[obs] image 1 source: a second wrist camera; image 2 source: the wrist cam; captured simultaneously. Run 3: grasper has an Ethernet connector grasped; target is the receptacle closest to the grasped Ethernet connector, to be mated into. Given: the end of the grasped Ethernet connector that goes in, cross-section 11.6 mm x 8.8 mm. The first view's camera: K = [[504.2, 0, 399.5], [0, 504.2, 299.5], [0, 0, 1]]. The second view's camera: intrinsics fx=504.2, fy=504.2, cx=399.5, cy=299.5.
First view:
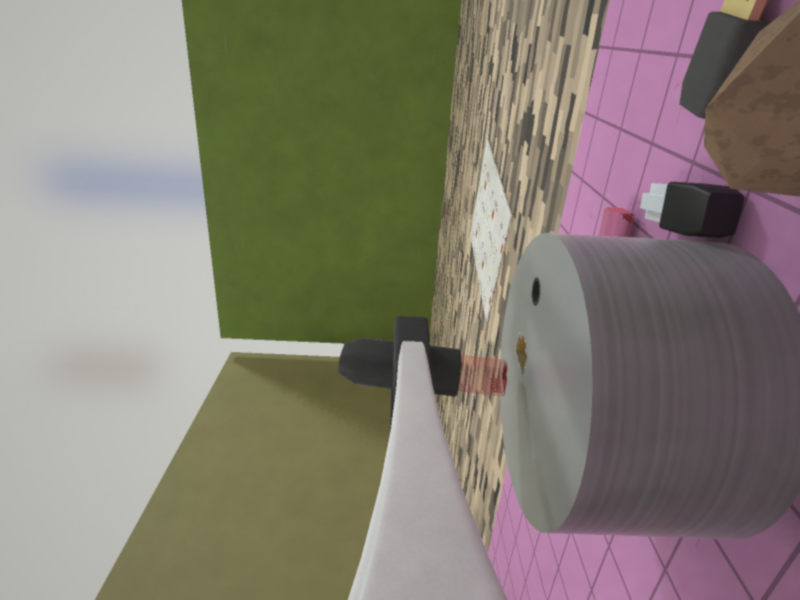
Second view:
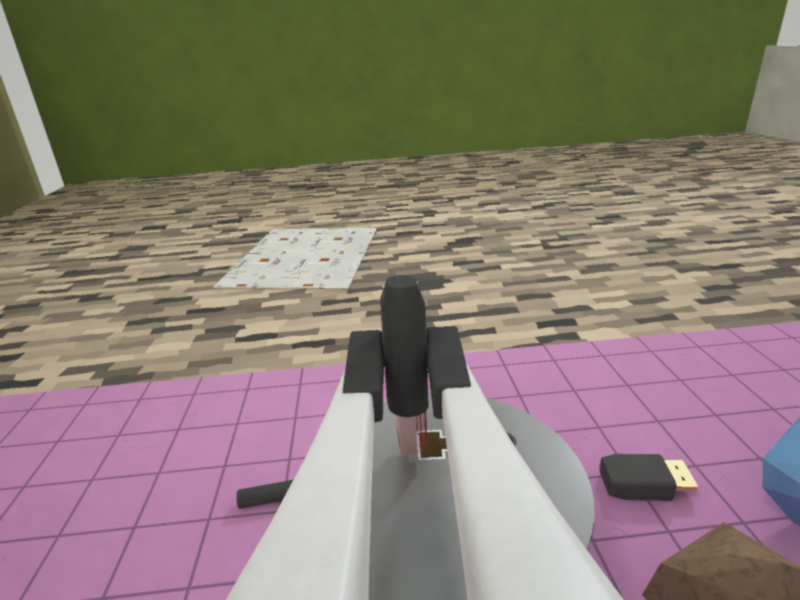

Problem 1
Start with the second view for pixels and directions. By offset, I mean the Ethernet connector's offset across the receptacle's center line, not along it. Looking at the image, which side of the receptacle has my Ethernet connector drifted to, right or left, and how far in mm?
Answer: Left, 6.8 mm
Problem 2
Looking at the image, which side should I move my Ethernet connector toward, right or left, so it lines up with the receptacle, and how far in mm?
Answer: Right, 6.8 mm
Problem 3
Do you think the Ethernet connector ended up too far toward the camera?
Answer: Yes
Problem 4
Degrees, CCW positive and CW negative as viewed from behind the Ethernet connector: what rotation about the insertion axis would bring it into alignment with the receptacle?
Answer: -6°
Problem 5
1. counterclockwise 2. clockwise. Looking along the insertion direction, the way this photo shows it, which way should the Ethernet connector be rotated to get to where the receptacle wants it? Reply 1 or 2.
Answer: 2
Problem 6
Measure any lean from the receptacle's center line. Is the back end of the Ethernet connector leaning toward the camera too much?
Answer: No
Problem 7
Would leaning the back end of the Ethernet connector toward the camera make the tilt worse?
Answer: No
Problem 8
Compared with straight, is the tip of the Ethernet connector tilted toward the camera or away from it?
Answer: The tip is tilted 7° toward the camera.
